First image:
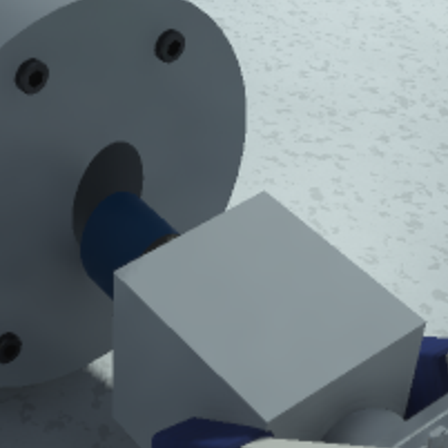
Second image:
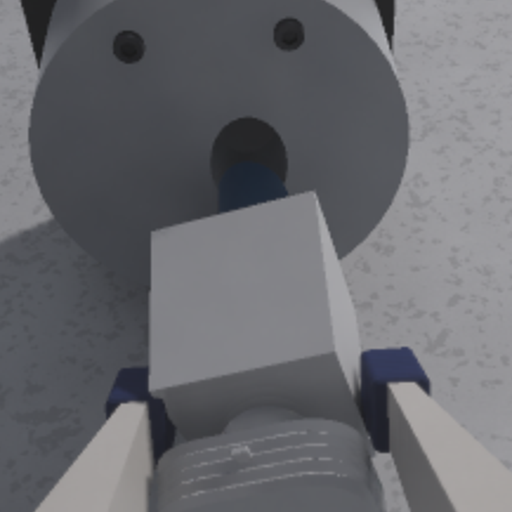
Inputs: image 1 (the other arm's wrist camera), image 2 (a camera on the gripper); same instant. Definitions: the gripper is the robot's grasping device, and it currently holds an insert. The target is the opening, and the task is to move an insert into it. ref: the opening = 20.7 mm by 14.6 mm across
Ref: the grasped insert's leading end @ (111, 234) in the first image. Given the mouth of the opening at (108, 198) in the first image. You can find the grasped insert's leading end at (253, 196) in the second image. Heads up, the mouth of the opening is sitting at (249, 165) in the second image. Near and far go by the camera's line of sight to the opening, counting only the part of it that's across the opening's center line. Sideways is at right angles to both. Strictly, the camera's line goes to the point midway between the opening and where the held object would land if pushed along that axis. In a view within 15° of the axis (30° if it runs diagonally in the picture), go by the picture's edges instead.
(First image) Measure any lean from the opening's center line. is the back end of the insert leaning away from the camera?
yes
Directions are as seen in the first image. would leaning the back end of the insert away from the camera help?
no
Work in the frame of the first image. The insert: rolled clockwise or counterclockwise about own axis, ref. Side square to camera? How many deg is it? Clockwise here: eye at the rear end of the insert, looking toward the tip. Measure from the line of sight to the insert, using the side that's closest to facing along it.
31 degrees clockwise
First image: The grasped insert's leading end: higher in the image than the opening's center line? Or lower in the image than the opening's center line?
lower
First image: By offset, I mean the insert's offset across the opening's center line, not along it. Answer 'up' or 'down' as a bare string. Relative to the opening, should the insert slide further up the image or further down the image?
up
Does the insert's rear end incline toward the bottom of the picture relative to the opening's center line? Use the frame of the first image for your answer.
yes
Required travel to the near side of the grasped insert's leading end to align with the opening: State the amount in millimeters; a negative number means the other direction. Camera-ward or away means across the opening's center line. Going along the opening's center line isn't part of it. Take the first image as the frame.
+4.5
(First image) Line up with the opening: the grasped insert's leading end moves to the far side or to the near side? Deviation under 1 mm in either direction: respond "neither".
near side
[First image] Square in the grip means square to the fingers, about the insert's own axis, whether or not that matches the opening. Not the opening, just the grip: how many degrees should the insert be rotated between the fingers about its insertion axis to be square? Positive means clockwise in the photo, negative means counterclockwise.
14°
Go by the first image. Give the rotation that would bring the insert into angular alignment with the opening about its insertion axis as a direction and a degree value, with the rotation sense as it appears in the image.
clockwise 14 deg
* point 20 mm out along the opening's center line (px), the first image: (190, 256)
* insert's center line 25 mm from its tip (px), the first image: (210, 329)
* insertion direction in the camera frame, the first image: [-0.57, -0.41, 0.71]
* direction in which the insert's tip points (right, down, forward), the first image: [-0.55, -0.52, 0.65]
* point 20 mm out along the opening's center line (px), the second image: (254, 233)
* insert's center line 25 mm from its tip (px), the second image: (261, 297)
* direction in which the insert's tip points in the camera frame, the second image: [-0.06, -0.83, 0.56]
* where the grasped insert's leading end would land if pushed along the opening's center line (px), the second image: (253, 192)
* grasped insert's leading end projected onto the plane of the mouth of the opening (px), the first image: (106, 231)
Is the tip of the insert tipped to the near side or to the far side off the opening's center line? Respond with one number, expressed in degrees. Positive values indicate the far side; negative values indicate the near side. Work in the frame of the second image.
-8
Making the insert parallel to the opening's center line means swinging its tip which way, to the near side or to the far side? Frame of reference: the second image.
far side
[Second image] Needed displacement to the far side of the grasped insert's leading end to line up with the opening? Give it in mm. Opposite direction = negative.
-6.3
